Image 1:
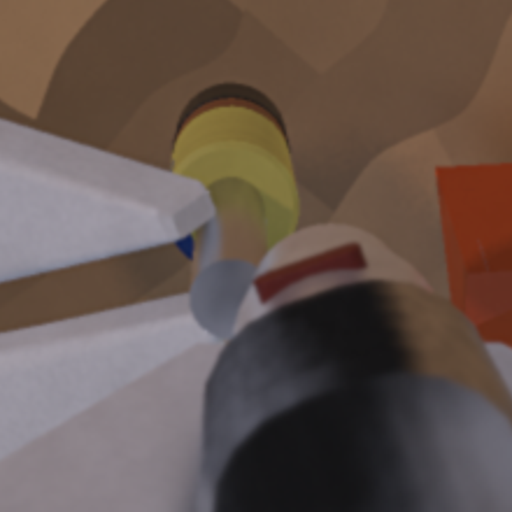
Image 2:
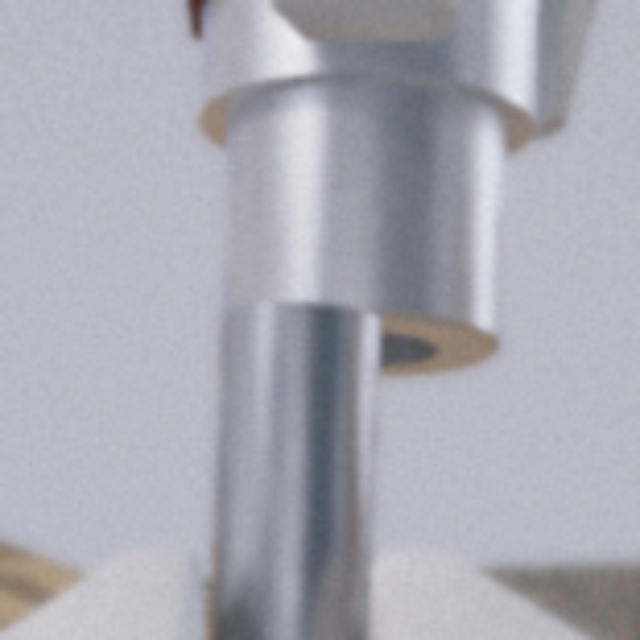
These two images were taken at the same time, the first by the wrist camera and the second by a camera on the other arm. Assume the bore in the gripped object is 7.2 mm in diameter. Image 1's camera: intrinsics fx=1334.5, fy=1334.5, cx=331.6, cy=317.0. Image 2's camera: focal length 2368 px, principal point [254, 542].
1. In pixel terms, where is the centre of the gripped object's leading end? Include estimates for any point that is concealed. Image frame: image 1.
[329, 300]
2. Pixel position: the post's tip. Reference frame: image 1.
[231, 299]
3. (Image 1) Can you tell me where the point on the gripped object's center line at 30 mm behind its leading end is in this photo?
[365, 456]
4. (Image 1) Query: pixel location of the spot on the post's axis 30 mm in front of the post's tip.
[231, 455]
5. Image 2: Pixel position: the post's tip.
[300, 321]
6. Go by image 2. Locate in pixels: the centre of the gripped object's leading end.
[359, 349]
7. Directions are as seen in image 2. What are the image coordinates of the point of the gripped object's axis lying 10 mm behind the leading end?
[366, 133]
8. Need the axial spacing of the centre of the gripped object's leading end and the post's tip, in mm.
0.6 mm
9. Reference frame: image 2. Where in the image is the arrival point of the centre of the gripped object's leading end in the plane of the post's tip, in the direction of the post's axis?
[358, 361]
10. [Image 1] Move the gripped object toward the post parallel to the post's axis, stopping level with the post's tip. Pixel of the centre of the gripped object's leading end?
[329, 298]
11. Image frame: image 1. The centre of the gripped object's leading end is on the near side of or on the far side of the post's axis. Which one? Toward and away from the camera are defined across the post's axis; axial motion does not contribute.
Far side
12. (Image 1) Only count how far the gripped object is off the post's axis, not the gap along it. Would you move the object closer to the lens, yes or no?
Yes
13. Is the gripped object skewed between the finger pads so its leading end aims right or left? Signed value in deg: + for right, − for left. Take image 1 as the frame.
-4
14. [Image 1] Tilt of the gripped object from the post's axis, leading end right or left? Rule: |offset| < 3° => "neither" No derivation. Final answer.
neither
